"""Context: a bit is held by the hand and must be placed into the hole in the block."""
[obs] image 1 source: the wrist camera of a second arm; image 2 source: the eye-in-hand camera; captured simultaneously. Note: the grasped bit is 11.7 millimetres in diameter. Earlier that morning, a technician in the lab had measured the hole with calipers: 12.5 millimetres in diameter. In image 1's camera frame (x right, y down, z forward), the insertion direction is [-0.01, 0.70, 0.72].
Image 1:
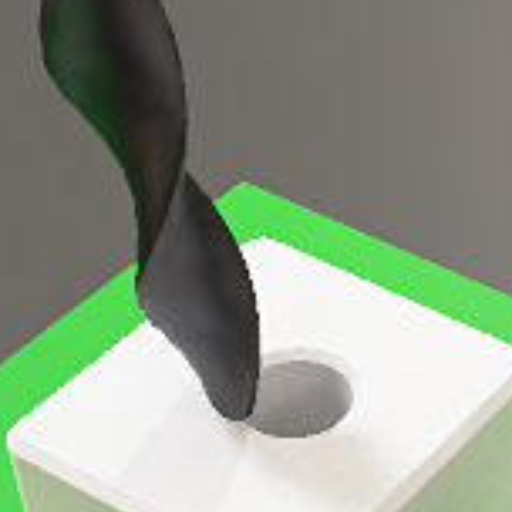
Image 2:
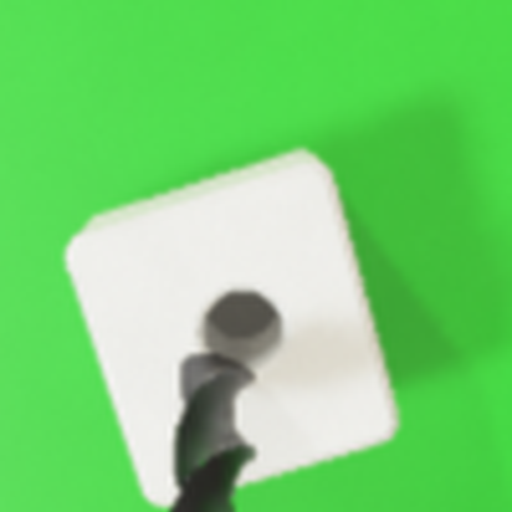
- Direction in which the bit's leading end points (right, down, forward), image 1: [0.12, 0.62, 0.77]

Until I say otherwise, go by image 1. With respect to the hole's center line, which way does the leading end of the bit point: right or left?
Right
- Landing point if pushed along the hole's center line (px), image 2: (217, 369)
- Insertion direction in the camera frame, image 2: [0.01, -0.34, 0.94]
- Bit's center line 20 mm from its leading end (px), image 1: (178, 245)
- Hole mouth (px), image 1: (294, 391)

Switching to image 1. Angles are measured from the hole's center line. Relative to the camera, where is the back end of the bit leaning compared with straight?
Toward the camera

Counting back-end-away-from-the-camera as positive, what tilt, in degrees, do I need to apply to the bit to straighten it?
4 degrees
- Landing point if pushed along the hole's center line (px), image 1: (229, 394)
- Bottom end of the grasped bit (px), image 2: (217, 371)
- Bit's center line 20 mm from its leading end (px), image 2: (215, 420)
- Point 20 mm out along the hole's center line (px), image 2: (245, 355)
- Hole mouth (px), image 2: (243, 331)
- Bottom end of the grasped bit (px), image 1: (227, 384)
